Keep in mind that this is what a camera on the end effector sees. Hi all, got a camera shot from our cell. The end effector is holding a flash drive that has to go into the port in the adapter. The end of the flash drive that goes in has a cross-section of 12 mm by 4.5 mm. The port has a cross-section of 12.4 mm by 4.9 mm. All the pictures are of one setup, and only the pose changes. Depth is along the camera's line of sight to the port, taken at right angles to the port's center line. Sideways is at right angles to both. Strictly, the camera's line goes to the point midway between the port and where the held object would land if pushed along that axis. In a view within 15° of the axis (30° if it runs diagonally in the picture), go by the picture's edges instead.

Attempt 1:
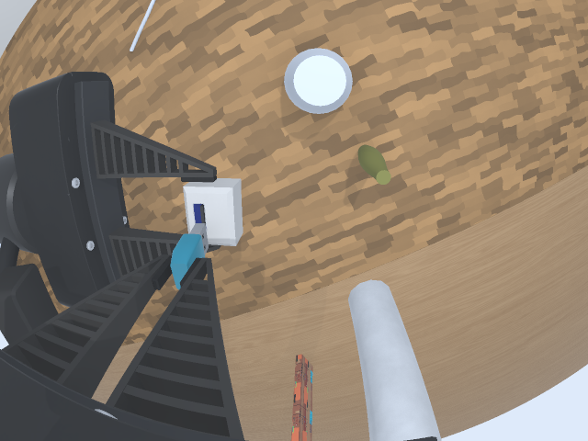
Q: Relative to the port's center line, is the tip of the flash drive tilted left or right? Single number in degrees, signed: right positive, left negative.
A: -6
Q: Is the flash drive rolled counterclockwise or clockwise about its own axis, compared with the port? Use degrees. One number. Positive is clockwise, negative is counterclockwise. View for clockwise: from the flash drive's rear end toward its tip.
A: -1
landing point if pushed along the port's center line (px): [202, 234]
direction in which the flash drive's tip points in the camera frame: [-0.05, -0.45, 0.89]
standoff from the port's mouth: 0.6 mm

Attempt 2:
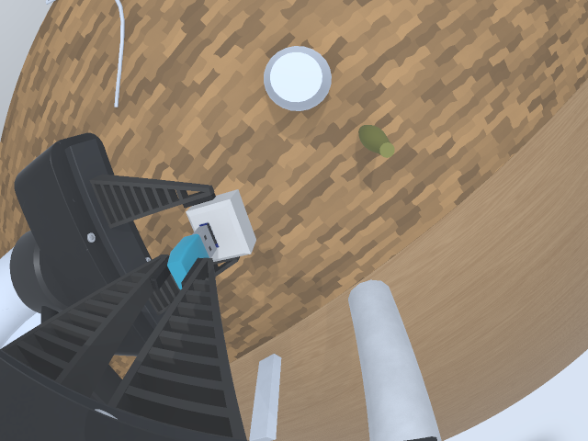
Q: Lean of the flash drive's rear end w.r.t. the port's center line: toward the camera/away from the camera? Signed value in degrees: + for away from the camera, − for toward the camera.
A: 0
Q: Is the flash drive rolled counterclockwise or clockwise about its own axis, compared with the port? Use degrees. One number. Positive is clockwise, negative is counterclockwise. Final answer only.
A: 0
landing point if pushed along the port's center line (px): [209, 236]
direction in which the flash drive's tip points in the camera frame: [0.04, -0.39, 0.92]
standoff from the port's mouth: 1.9 mm

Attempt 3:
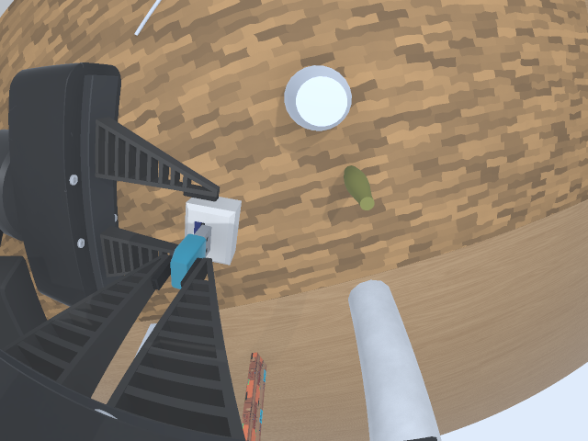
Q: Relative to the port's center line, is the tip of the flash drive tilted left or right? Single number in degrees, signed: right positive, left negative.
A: 2
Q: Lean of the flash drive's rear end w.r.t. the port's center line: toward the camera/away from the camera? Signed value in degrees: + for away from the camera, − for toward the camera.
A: 2
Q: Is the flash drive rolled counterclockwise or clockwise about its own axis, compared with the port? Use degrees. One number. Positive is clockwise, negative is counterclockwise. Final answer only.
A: 0
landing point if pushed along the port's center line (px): [206, 237]
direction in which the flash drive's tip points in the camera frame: [0.04, -0.40, 0.92]
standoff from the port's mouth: 0.3 mm
